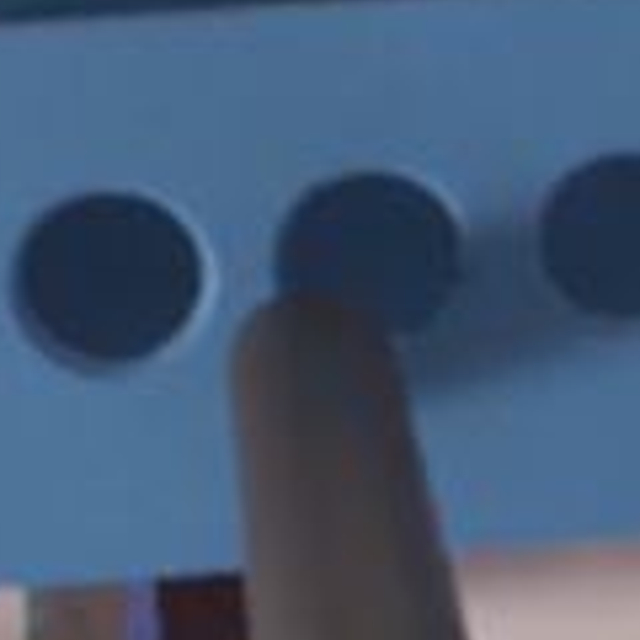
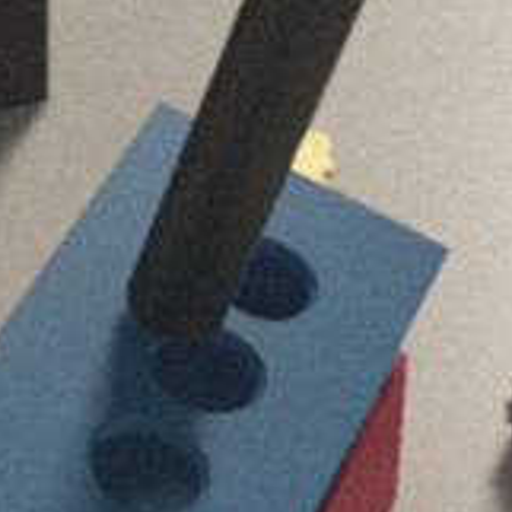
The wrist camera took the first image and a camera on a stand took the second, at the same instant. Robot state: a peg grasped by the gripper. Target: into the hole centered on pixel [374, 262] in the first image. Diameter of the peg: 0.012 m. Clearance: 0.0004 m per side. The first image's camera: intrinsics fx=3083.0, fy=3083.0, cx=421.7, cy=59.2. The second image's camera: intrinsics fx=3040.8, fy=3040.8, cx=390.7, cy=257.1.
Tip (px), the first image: (310, 369)
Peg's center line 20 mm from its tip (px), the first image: (330, 478)
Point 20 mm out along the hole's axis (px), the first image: (399, 360)
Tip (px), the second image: (175, 302)
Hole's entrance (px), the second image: (207, 367)
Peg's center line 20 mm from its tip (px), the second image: (227, 179)
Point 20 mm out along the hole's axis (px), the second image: (261, 245)
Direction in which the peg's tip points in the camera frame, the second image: [-0.33, 0.69, 0.64]
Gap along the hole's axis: 2.1 mm
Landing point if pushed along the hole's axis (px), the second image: (170, 315)
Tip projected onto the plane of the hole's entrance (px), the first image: (309, 358)

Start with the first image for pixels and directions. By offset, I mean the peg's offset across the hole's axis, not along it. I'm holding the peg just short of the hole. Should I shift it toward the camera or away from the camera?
I should shift it toward the camera.

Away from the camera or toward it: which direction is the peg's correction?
Toward the camera.

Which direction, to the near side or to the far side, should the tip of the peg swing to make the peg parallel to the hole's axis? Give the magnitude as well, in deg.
0 degrees
